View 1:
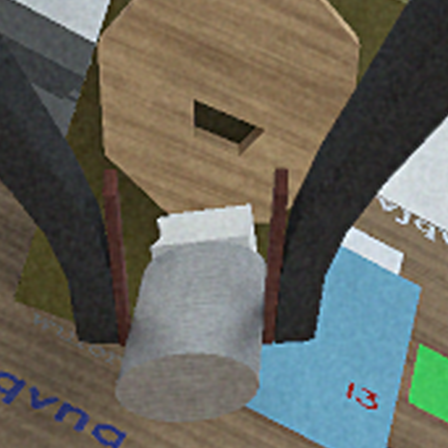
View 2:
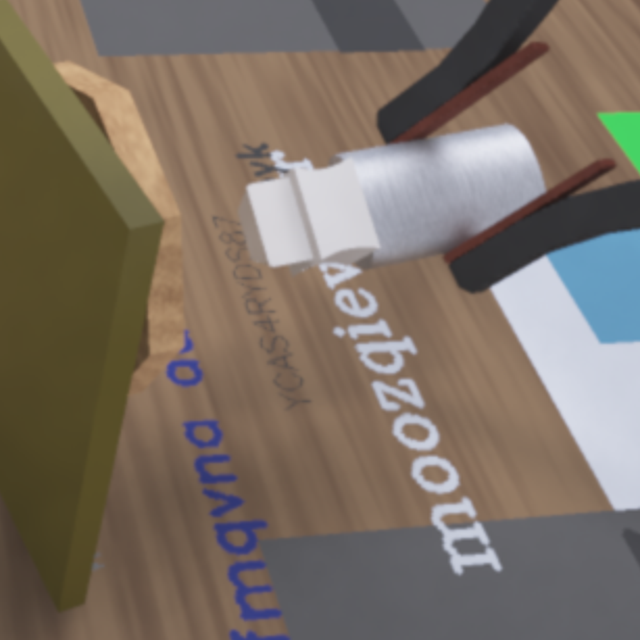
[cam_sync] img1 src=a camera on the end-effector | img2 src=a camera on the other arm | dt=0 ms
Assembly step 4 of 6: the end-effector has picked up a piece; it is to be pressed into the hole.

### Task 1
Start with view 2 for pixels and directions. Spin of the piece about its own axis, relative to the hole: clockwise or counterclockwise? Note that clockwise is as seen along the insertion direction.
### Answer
Counterclockwise
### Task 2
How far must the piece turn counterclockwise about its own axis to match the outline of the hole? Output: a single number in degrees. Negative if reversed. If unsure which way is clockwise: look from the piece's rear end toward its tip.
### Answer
-31.5
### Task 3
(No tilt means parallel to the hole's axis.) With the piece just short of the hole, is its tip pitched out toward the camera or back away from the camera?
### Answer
Back away from the camera
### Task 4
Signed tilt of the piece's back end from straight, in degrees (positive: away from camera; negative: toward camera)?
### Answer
-2.9°
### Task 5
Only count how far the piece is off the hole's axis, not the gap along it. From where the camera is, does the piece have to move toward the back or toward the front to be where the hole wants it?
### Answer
front
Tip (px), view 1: [212, 225]
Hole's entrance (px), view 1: [223, 130]
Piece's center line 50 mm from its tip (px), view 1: [192, 353]
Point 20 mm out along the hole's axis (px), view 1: [222, 169]
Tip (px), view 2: [251, 231]
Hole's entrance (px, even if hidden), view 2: [97, 245]
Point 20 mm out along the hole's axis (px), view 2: [196, 222]
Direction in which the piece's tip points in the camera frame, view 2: [-0.94, 0.17, -0.28]
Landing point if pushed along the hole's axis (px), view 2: [92, 269]
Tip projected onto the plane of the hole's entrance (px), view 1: [213, 156]
